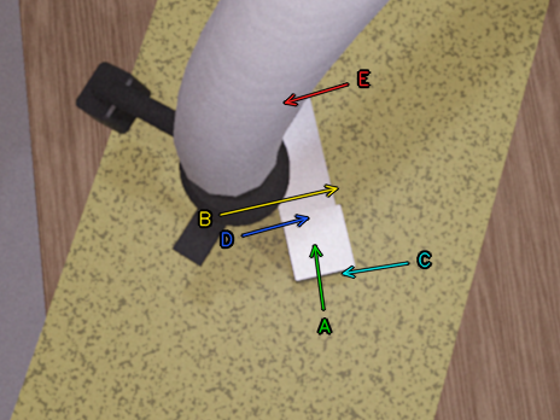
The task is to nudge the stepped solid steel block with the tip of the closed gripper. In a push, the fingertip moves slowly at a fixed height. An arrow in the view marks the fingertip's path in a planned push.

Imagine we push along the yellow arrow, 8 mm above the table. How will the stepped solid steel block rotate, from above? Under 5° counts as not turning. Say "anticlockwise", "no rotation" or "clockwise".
clockwise
